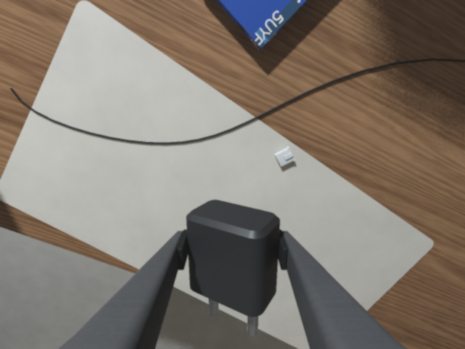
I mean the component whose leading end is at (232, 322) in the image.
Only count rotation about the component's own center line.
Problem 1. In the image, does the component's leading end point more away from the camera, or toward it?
away
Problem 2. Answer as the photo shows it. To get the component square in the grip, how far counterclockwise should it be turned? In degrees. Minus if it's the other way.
31
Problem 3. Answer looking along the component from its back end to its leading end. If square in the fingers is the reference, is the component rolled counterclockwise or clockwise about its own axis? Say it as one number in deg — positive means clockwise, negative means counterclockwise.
31
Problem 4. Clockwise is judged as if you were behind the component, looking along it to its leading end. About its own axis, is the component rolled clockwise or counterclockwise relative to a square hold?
clockwise
